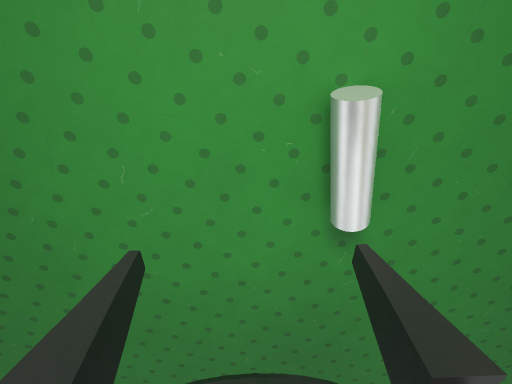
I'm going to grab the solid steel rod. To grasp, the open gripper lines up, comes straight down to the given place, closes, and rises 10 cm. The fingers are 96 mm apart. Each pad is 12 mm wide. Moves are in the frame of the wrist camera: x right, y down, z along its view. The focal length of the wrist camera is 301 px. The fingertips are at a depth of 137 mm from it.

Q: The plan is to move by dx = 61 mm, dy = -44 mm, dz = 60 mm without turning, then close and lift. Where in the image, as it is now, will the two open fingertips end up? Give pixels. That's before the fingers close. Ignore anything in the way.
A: (272, 171) and (417, 168)

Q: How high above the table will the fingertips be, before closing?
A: 13 mm

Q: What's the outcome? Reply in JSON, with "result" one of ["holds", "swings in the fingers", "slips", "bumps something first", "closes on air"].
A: {"result": "holds"}

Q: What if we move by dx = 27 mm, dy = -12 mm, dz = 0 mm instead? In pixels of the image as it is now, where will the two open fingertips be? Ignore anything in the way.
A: (202, 233) and (413, 227)

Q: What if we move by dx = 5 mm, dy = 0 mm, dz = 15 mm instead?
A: (163, 252) and (353, 246)

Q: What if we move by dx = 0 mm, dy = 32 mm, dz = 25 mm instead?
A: (160, 309) and (339, 303)
